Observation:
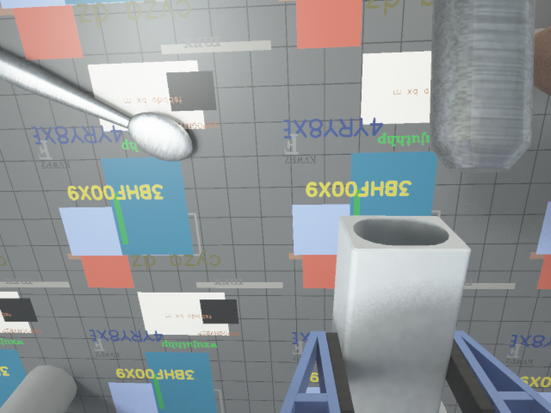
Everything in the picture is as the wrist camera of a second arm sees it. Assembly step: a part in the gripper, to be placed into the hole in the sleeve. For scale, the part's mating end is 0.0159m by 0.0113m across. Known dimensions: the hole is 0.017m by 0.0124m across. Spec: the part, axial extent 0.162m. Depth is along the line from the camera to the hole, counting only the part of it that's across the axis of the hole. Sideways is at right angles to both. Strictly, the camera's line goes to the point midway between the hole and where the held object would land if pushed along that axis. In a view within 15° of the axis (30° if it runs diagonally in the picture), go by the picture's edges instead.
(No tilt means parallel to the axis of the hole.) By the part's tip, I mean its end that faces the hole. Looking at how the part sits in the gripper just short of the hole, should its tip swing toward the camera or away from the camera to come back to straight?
Its tip should swing 21° away from the camera.
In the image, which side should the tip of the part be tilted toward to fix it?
Left
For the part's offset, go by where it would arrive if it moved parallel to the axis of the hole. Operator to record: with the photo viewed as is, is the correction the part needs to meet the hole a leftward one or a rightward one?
Leftward
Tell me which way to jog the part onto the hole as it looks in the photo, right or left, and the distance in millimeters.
Left, 11.0 millimeters
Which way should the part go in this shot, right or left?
It should go left.
